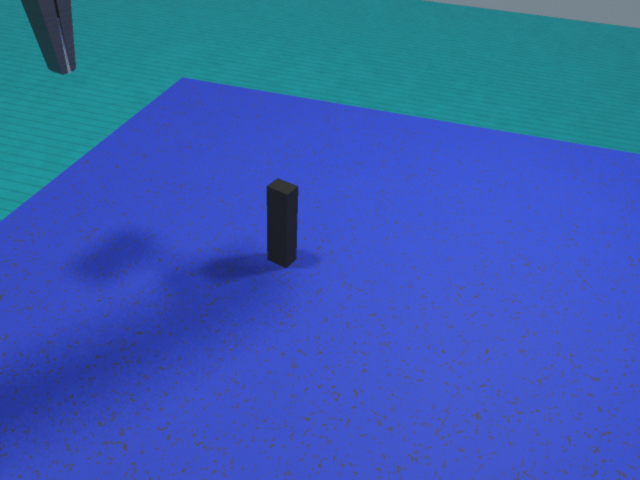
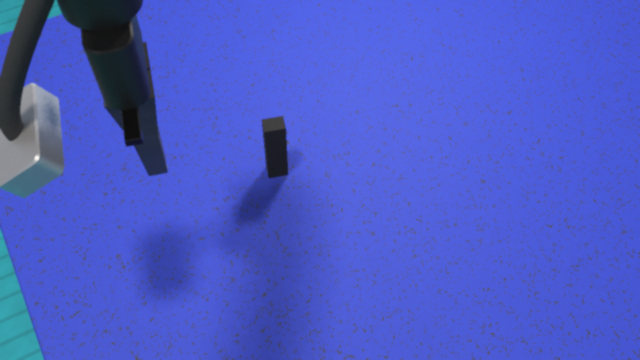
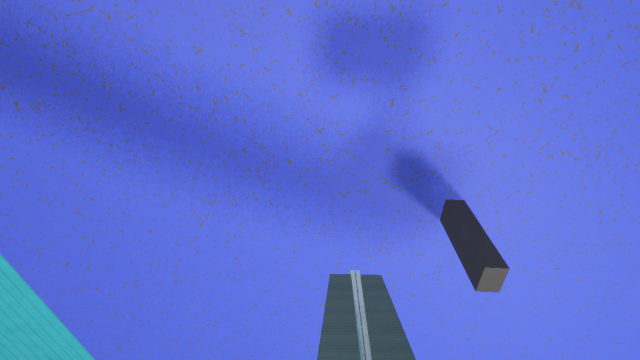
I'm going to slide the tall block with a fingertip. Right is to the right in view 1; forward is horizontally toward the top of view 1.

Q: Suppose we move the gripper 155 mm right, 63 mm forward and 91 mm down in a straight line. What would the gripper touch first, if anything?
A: Nothing
